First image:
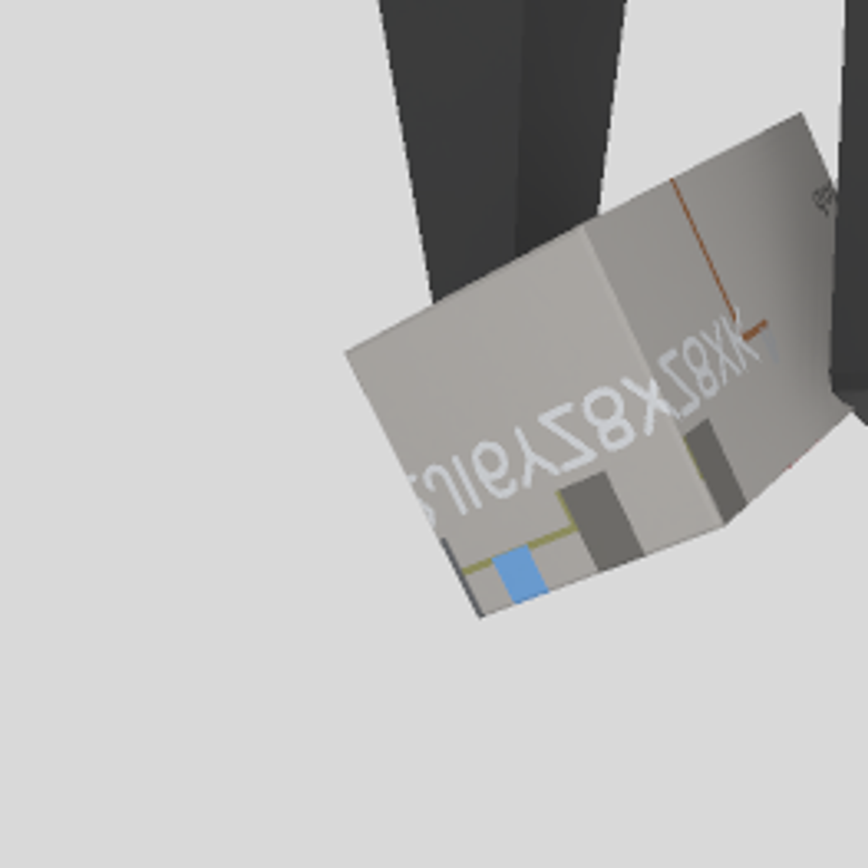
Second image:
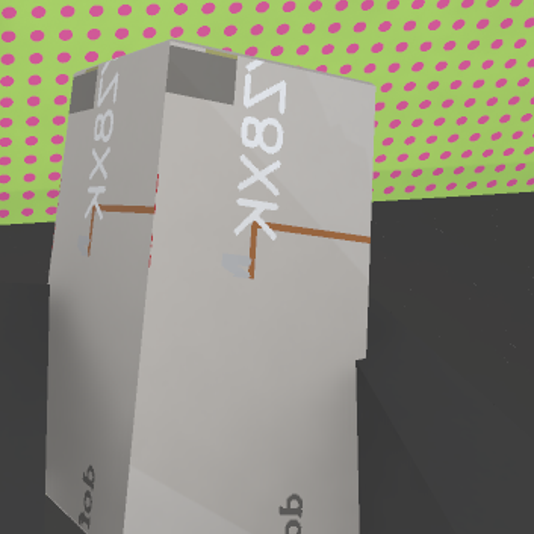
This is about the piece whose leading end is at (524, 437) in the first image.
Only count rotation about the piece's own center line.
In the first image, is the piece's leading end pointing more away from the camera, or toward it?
Toward

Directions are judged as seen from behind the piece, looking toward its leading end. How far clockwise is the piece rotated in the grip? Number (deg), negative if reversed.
20

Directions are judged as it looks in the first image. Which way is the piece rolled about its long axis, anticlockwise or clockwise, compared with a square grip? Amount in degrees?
20° anticlockwise

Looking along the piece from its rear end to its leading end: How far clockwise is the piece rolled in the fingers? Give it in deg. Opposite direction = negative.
20

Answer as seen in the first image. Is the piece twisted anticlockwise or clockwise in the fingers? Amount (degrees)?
20° anticlockwise
